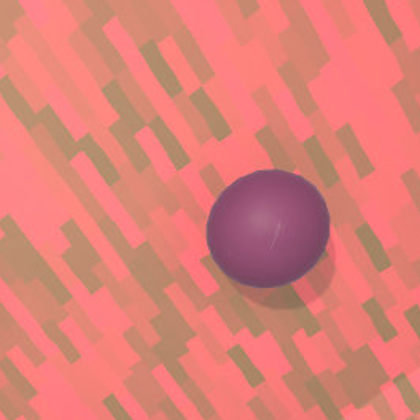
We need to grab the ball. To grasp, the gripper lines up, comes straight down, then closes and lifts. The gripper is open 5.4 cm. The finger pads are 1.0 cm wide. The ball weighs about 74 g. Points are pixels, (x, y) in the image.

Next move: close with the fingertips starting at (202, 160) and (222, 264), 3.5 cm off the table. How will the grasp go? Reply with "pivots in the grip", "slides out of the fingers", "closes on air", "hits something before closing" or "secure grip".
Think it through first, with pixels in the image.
Way in: a finger hits the ball at (239, 266).
Answer: hits something before closing
